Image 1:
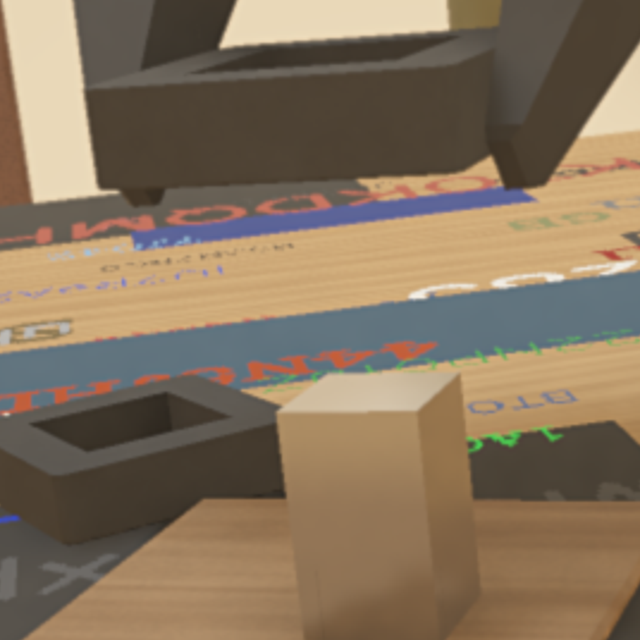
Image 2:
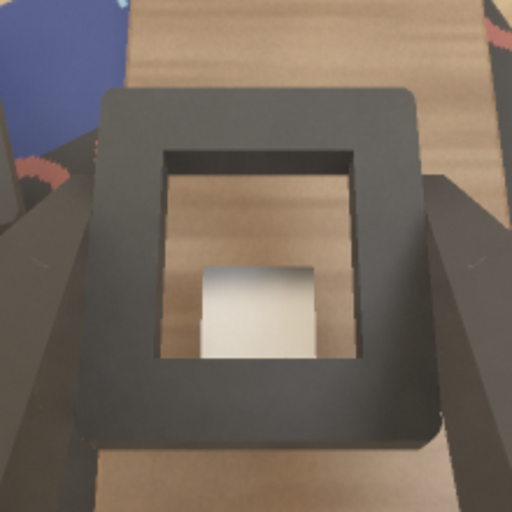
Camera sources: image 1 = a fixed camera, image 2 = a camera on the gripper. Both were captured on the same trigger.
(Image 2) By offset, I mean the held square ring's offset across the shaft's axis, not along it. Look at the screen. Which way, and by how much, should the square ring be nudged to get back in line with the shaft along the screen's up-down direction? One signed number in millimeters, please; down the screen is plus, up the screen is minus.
+2 mm
